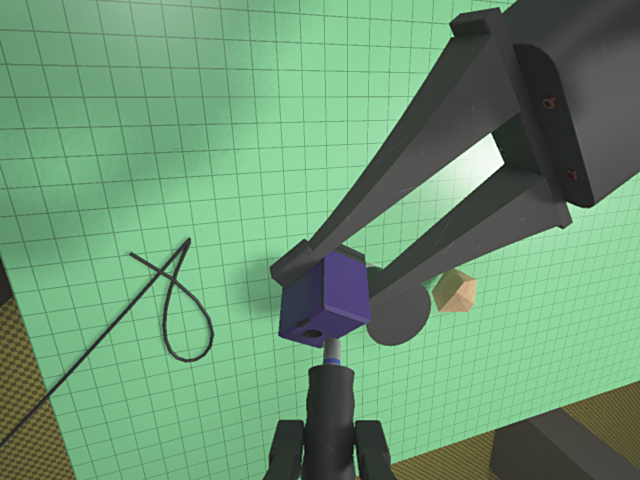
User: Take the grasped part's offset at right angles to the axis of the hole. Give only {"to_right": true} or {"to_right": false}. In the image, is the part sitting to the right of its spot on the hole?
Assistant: {"to_right": true}

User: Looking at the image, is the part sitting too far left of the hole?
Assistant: No

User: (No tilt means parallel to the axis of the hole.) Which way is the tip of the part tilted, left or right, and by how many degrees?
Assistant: Right, 2 degrees

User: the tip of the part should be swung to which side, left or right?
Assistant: left

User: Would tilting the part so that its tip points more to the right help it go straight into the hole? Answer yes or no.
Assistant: no
